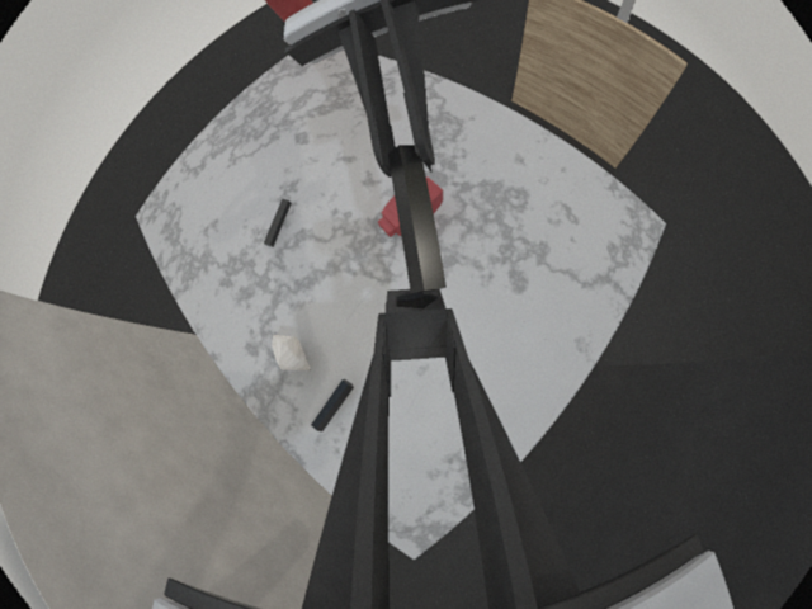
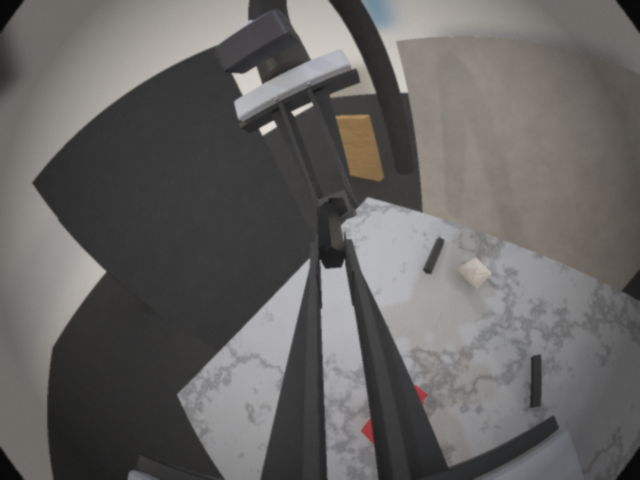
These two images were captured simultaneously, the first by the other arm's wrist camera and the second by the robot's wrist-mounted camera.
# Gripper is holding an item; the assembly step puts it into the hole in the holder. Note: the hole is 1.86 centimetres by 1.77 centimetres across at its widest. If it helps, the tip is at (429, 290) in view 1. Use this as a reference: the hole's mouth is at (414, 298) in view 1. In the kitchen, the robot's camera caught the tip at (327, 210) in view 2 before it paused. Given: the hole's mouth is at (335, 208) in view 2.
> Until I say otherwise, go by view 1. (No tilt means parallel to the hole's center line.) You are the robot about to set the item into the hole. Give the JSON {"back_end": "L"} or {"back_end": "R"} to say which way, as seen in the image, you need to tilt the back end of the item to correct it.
{"back_end": "R"}
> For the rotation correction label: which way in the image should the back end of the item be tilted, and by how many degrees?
Right, 6°
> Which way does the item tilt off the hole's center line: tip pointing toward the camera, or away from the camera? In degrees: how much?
toward, 25°
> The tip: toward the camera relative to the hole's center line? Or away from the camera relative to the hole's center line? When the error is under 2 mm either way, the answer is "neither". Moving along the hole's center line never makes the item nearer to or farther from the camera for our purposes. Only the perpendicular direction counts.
neither
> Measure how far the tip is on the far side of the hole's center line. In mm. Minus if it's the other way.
-0.3
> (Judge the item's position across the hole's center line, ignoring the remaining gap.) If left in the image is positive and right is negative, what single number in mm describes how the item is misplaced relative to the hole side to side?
-6.8 mm
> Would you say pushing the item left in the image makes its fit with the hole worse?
No
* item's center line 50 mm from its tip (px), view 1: (410, 181)
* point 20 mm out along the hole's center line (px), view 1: (411, 254)
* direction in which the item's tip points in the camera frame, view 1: [0.16, 0.99, 0.00]
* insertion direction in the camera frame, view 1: [0.07, 0.90, 0.43]
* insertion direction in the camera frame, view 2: [0.23, -0.17, 0.96]
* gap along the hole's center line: 3.7 mm
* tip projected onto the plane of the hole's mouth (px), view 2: (328, 210)
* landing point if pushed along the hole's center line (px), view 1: (430, 298)
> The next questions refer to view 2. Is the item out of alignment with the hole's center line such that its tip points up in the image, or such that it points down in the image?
up
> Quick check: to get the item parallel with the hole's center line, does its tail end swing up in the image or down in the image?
up
